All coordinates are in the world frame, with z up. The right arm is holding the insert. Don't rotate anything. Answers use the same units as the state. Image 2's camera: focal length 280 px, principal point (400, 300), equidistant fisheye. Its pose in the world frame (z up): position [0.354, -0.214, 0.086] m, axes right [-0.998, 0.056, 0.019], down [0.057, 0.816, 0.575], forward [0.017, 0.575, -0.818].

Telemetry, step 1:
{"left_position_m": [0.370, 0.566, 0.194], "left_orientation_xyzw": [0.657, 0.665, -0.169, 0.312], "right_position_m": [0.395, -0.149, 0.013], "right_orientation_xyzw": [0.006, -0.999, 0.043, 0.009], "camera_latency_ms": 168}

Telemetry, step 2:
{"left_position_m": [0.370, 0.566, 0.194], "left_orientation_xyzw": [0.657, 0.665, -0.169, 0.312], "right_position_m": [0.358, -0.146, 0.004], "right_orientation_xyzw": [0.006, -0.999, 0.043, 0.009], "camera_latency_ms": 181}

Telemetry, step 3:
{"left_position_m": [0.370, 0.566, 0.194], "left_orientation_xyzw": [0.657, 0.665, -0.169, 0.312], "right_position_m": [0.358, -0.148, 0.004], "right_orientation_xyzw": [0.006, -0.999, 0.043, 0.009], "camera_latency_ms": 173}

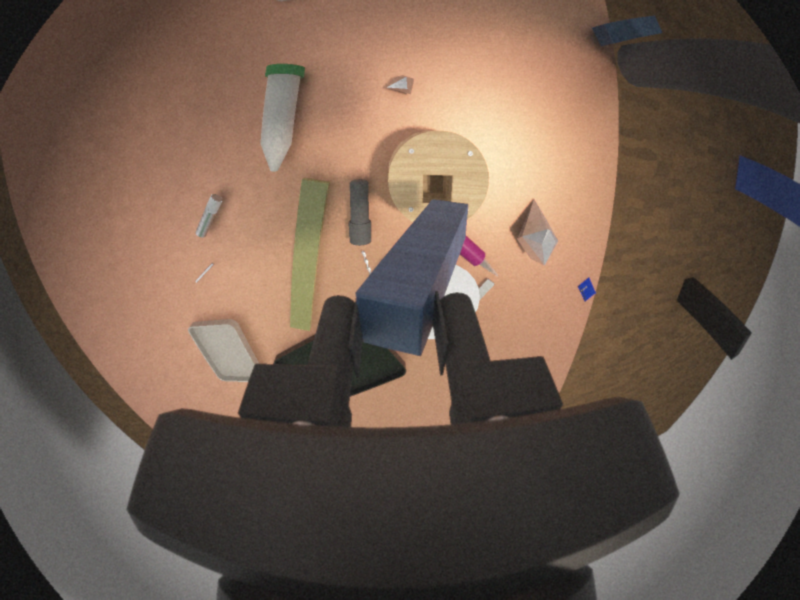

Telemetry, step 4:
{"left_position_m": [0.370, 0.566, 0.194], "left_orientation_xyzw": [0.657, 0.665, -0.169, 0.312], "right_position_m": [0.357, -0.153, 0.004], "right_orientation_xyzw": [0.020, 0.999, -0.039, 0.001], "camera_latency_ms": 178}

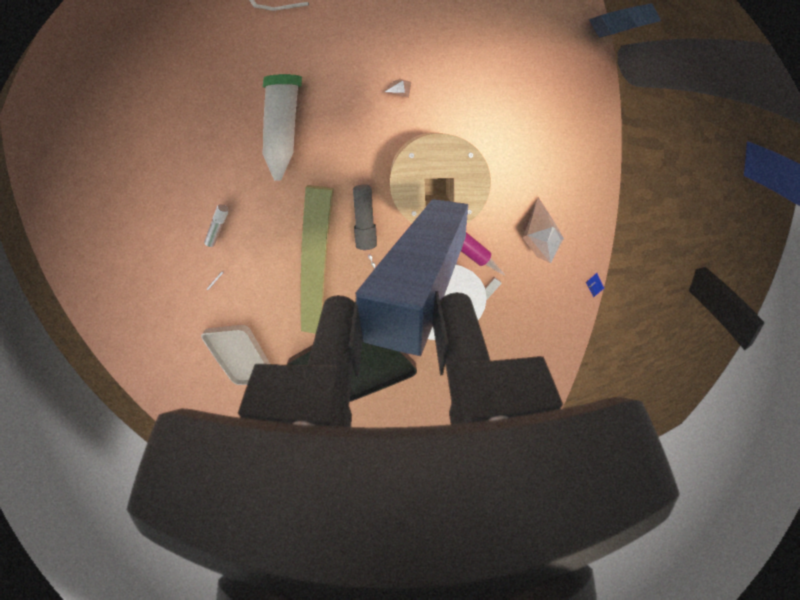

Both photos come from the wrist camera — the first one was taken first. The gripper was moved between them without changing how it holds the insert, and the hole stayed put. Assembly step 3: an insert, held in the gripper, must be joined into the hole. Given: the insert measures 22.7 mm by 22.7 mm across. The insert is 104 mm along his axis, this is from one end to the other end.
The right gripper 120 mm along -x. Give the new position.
[0.237, -0.153, 0.004]
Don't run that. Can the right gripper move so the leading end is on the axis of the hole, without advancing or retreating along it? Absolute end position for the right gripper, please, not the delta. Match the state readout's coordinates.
[0.355, -0.157, 0.004]
